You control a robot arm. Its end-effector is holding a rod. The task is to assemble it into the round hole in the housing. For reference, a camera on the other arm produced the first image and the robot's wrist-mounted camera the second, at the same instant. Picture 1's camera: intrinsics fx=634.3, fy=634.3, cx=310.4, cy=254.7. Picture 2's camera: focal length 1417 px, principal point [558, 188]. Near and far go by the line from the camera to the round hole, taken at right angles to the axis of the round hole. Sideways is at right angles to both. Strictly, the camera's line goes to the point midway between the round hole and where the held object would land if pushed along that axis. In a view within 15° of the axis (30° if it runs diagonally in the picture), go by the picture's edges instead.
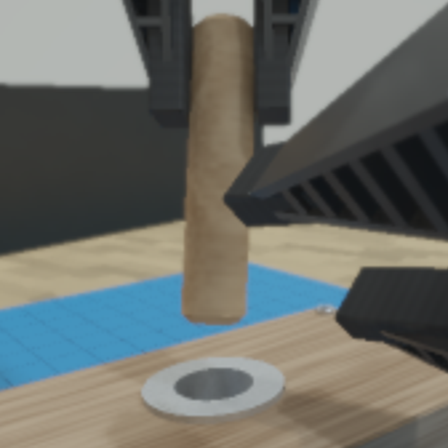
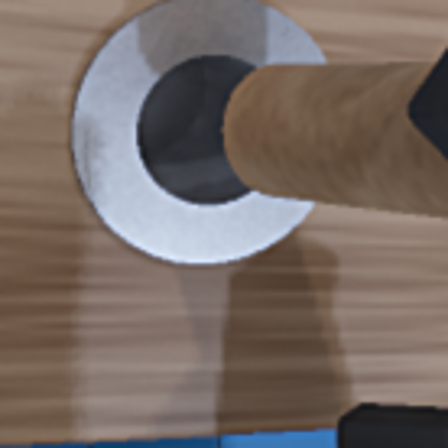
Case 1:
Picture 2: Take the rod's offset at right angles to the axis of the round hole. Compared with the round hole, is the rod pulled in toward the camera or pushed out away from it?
Pushed out
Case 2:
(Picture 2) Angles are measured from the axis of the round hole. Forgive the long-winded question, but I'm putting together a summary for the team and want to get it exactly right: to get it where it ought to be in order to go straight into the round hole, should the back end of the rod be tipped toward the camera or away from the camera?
Toward
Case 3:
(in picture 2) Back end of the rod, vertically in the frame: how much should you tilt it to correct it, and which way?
13°, down
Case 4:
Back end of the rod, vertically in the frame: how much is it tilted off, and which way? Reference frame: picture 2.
13°, up
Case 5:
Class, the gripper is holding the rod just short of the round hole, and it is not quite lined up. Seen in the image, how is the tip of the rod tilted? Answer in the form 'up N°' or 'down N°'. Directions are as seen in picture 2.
down 13°
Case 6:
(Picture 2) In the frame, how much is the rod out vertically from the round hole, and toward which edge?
3 mm, toward the top edge
